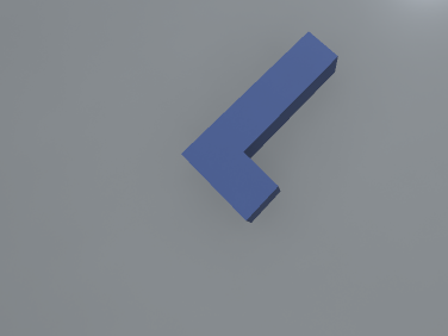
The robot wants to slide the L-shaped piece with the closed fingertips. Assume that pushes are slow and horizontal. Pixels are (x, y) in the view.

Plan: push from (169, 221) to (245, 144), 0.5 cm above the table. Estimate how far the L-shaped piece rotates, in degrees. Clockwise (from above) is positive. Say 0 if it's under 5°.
0
